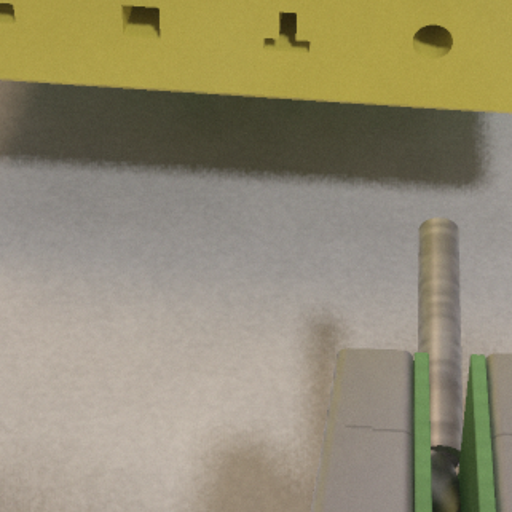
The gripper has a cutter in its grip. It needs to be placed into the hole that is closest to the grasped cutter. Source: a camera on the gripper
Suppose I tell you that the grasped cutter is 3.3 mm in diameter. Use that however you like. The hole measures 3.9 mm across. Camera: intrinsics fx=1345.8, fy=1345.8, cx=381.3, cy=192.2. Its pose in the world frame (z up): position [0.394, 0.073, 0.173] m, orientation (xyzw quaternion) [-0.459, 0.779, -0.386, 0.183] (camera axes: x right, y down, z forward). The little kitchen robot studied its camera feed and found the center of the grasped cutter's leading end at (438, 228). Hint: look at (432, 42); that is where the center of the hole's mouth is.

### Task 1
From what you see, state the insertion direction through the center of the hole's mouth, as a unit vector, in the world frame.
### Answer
[0.85, -0.53, 0.00]
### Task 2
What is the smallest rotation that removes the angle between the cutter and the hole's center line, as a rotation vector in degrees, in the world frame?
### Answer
[4, 6, 0]
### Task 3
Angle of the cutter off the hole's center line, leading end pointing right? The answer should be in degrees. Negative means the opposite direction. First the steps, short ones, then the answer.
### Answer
Leading end at (438, 228)
20 mm back along its center line: (440, 440)
If it were straight, that would be at (443, 418)
The difference has a component of 4.2 px left
At about 14.39 px/mm, that's 4.2 / 14.39 = 0.3 mm
Its rear end leans asin(0.3 / 20) = 1° that way, so its leading end points right
=> 1
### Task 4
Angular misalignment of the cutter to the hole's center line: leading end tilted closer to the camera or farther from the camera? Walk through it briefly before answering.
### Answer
If it were straight, the cutter would be seen about 41° from end-on
It's seen about 48° from end-on
Its rear end leans 48 - 41 = 7° farther from the camera, so its leading end points closer to the camera
=> Closer
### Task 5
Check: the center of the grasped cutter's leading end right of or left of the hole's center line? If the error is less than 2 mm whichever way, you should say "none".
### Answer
none
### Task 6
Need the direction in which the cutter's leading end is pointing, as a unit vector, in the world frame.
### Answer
[0.84, -0.52, 0.12]
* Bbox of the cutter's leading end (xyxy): [418, 214, 458, 241]
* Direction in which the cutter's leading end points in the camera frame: [0.02, -0.73, 0.69]
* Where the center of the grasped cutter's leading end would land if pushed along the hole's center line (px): (433, 42)
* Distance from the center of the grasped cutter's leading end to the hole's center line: 0.1 mm
